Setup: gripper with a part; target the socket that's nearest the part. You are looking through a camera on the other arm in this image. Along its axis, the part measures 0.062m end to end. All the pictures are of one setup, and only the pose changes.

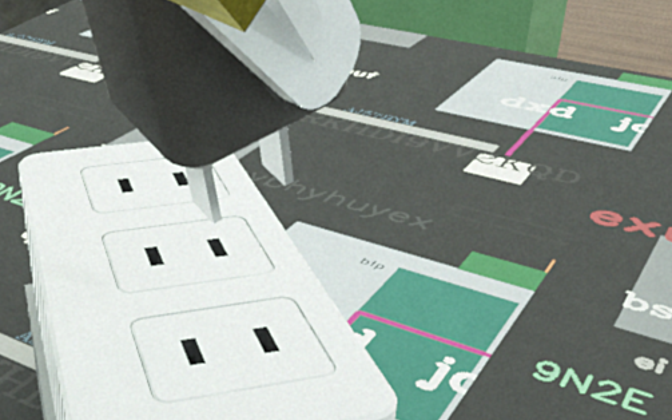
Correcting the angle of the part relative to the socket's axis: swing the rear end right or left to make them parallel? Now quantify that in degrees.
8° right
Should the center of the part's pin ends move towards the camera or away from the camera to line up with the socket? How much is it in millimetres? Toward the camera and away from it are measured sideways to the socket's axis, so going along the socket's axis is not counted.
0.7 mm away
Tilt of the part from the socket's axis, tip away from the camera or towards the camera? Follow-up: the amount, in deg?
17° away
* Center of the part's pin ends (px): [243, 193]
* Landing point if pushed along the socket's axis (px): [242, 348]
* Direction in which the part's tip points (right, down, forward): [0.14, 0.67, 0.73]

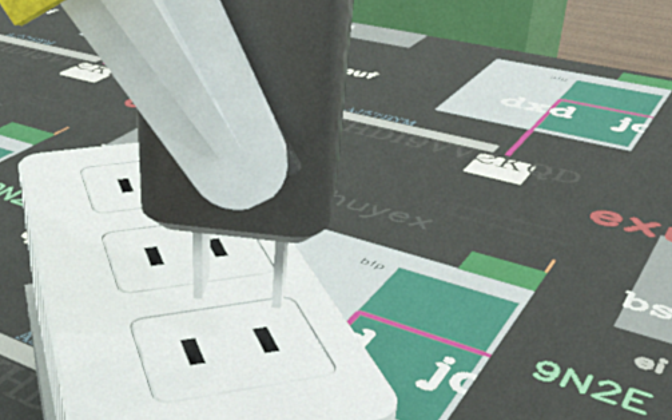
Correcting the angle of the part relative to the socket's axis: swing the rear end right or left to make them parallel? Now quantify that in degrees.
1° left
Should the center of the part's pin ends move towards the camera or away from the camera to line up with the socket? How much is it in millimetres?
0.4 mm towards
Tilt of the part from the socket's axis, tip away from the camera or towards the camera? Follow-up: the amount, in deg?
4° away
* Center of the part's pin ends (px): [239, 293]
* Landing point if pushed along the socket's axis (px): [239, 344]
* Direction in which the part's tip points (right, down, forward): [-0.01, 0.82, 0.57]

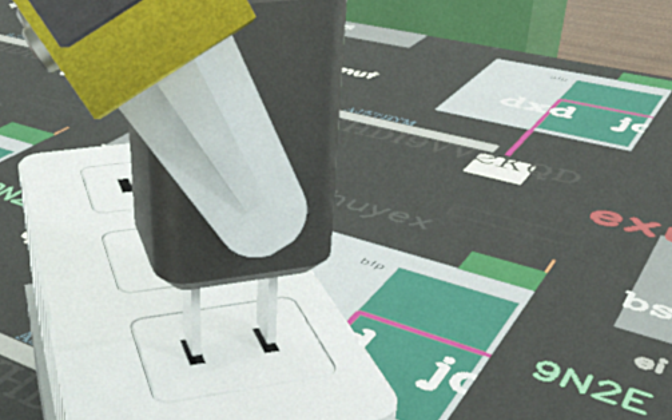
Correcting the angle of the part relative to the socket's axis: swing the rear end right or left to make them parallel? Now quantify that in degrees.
0°
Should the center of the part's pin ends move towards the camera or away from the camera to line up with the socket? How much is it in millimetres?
0.0 mm
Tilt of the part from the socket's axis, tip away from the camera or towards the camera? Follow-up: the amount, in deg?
0°
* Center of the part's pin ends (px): [229, 339]
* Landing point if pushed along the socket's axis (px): [229, 345]
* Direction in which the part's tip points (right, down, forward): [0.00, 0.86, 0.51]
